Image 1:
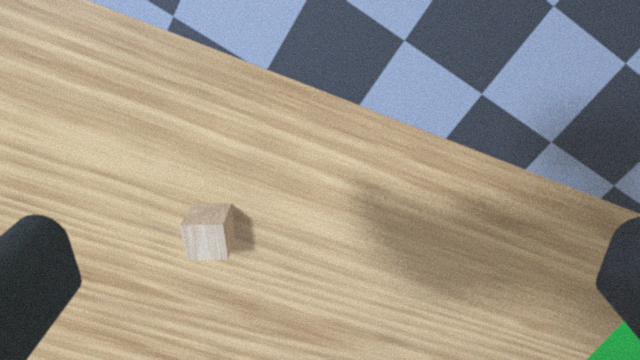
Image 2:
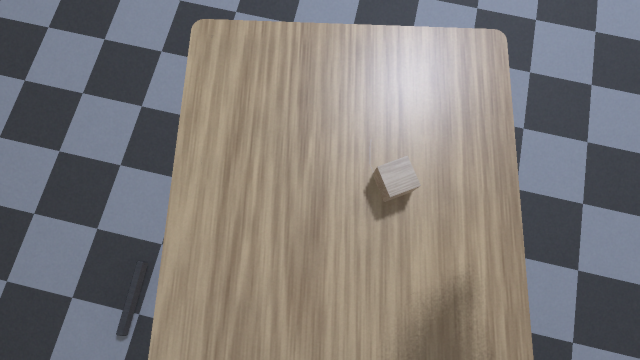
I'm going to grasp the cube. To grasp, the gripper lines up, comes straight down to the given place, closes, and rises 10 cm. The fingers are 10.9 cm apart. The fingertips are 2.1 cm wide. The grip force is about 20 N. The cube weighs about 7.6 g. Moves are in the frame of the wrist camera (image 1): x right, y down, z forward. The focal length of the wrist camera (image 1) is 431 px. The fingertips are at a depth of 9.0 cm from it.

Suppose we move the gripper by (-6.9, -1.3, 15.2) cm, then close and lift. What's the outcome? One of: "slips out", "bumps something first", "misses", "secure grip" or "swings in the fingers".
misses
